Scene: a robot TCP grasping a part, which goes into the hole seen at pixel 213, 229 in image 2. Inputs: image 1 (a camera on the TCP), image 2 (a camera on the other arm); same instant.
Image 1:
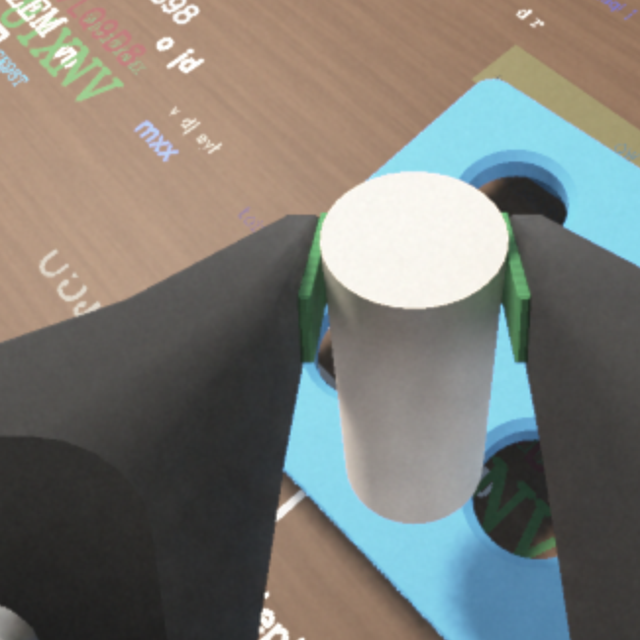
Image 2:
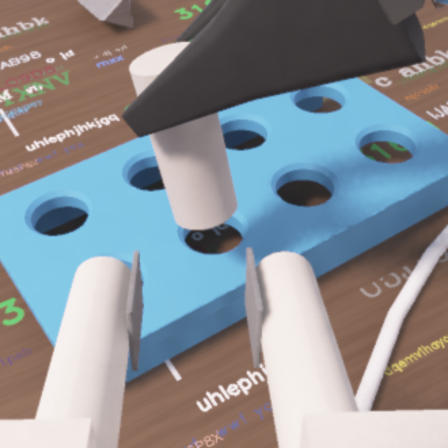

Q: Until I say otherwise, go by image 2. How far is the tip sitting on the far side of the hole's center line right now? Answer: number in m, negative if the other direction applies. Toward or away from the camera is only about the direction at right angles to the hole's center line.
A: -0.0182
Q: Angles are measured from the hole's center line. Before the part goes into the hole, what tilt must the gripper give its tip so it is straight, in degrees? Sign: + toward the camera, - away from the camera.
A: -9°
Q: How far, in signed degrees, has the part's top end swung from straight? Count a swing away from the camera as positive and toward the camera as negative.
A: +9°
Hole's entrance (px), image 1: (535, 489)
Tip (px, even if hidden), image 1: (414, 463)
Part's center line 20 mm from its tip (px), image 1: (414, 386)
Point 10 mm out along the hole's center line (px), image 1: (535, 471)
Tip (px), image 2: (206, 212)
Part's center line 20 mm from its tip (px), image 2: (191, 156)
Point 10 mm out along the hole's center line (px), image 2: (212, 208)
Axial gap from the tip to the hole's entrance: 0.0241 m
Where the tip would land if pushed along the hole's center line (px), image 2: (209, 265)
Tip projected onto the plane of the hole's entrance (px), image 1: (430, 506)
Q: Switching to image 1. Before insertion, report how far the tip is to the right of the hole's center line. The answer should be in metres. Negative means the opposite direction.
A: -0.0183
